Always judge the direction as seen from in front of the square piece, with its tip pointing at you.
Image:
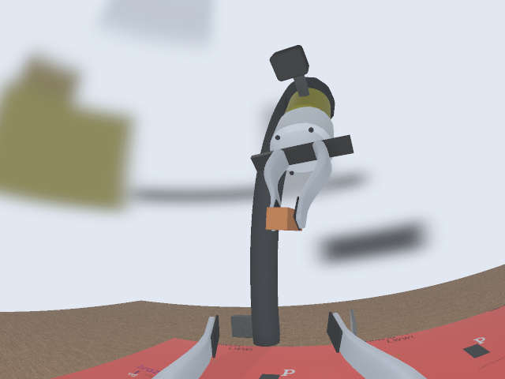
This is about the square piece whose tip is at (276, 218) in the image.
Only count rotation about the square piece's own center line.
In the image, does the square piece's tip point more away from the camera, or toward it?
toward
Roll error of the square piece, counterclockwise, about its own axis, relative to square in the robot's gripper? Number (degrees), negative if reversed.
-7
